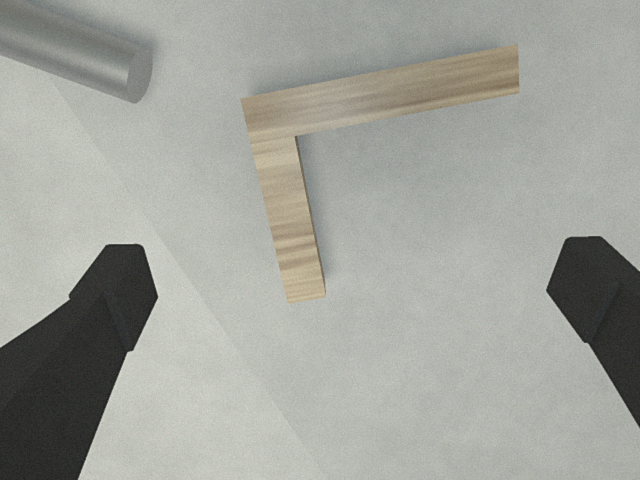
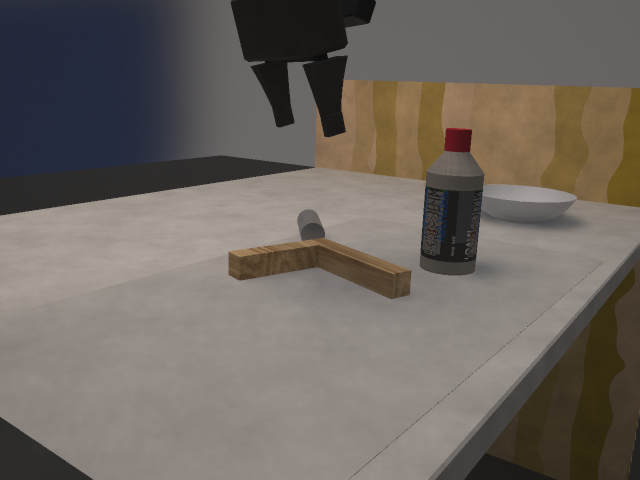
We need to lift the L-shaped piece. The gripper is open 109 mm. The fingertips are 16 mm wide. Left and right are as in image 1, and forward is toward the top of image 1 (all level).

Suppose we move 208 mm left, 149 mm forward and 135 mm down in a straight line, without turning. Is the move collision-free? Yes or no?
Yes
